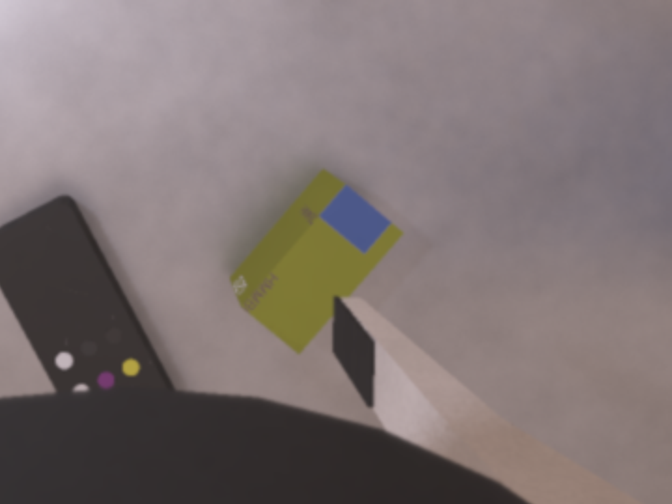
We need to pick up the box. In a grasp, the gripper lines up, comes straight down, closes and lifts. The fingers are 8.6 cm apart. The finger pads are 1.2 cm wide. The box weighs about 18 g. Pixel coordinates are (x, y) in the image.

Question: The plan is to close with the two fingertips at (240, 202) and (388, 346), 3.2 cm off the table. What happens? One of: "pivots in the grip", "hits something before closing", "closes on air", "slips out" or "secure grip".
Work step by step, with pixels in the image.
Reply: Way in: clear.
The fingers overlap it by 0.3 cm from their tips.
Width at the pads: 3.1 cm
Once gripped, the pads press on it head-on.
Weight: about 18 g
Center of mass: (311, 256), 0.4 cm horizontally from the middle of where it's gripped
The pads can hold that.
Answer: secure grip
